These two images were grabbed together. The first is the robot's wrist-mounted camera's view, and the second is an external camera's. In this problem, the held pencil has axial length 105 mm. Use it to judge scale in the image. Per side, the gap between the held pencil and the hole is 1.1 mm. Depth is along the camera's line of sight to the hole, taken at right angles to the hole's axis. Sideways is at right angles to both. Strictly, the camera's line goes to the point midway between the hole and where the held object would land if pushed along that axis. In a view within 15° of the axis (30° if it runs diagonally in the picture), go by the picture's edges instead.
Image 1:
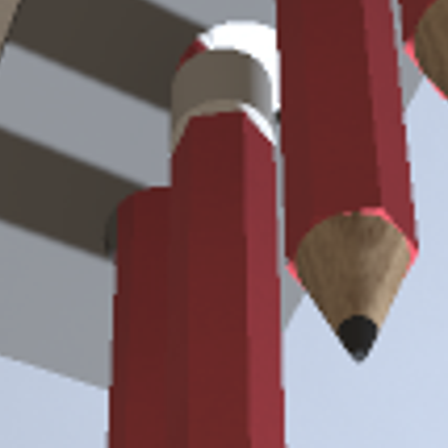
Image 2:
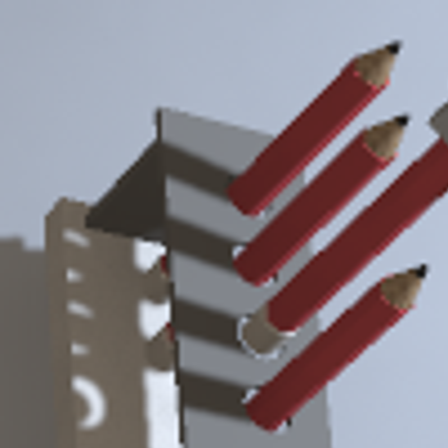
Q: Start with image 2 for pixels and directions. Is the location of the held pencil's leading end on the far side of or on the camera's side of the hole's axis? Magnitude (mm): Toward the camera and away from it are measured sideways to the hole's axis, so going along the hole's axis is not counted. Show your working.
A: Image 2: leading end at [257, 339], hole at [261, 336]
Image 1: leading end at [221, 87], hole at [239, 80]
Let g be the gap along the axis, d the offset away from image 2's camera, and s the offset downward in image 2
s ≈ -0.1 mm
In image 2 it looks -1.1 mm out along the axis: 0.67 g + 0.74 d = -1.1
In image 1 it looks -1.6 mm across the axis (right is positive): 0.93 d + 0.38 s = -1.6
Solving: g = 0.2 mm, d = -1.7 mm
Answer: Camera's side, 1.7 mm
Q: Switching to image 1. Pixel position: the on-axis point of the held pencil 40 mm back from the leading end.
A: [224, 364]
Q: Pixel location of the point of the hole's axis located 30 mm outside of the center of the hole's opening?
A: [243, 280]
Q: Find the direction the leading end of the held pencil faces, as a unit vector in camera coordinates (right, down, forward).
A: [0.05, -0.73, 0.68]
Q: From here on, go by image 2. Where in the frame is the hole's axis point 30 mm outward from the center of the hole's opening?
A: [334, 267]
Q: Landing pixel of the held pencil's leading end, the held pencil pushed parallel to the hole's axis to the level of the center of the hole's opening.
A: [257, 339]
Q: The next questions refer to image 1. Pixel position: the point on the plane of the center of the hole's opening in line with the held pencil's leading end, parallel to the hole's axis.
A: [221, 86]
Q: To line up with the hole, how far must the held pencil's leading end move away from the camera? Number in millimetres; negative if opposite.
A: -0.5
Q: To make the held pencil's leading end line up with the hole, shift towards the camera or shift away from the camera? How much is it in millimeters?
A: Towards, 0.5 mm
